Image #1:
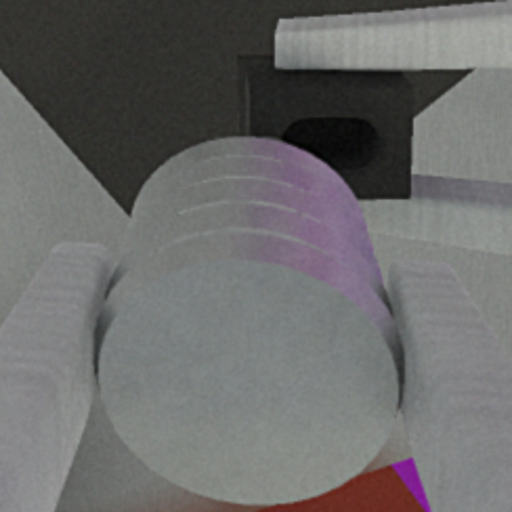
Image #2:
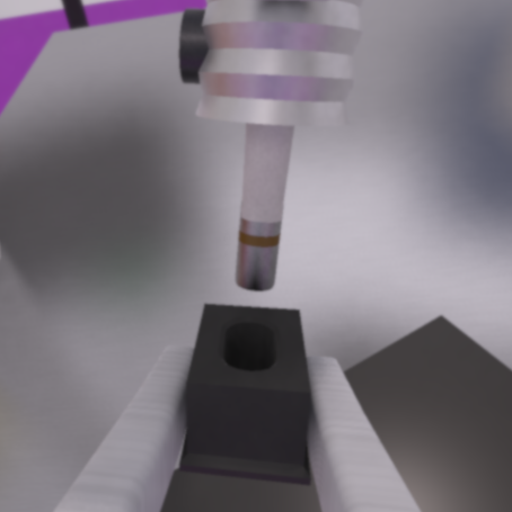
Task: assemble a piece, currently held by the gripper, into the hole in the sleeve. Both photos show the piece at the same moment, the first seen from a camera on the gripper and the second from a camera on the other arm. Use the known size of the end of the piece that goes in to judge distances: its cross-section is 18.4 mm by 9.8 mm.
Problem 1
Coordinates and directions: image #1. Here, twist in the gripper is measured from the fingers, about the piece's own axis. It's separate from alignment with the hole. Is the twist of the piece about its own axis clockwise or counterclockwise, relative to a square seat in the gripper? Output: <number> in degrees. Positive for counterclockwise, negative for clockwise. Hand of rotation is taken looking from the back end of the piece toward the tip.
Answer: 0.0
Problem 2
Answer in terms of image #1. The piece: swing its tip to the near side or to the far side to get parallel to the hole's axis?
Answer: near side
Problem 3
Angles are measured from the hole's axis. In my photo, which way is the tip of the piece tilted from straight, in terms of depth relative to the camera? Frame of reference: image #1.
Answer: Away from the camera
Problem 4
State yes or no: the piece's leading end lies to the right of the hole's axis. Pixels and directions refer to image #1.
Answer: no
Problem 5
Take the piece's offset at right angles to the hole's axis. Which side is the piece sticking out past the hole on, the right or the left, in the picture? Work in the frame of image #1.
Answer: left
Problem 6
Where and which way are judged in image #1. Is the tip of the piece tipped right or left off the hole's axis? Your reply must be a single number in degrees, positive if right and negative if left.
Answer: 2.6
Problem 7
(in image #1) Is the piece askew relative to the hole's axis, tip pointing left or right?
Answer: right
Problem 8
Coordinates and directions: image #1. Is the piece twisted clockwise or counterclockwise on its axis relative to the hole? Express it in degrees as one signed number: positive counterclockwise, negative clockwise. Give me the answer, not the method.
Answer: -1.4
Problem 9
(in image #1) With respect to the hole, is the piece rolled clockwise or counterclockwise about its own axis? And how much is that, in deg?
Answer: 1.4 deg clockwise
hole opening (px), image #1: [330, 145]
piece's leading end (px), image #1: [246, 158]
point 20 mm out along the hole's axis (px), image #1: [345, 184]
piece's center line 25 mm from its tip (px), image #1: [246, 205]
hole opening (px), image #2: [249, 341]
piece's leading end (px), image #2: [255, 277]
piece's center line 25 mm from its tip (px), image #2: [264, 180]
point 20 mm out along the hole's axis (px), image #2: [253, 260]
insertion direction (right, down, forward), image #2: [0.01, 0.93, 0.37]
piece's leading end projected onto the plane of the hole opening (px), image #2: [253, 304]
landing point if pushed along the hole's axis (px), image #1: [244, 144]
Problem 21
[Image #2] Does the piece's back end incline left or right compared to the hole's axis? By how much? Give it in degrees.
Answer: 2.6 deg right
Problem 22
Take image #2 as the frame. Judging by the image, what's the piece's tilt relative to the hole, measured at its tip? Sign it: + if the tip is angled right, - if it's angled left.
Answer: -2.6°
